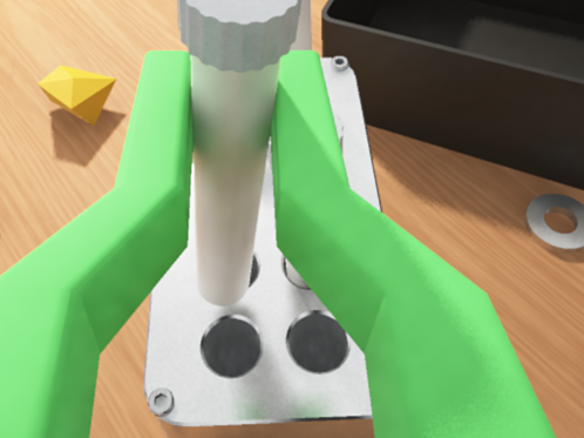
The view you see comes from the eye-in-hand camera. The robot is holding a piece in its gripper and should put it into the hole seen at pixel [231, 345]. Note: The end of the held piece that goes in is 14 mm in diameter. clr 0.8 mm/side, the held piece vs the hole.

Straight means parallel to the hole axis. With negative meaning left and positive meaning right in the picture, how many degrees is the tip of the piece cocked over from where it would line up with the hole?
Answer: -7°
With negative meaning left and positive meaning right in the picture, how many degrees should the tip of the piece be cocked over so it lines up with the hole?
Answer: 7°
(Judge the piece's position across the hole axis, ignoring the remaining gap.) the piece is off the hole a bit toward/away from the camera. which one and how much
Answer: away, 11.6 mm
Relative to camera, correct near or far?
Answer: Near
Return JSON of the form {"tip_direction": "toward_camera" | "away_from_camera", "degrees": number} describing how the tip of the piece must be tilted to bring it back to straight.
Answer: {"tip_direction": "toward_camera", "degrees": 8}
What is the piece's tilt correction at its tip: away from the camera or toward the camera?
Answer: The tip needs 8° toward the camera.
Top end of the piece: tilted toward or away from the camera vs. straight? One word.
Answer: toward
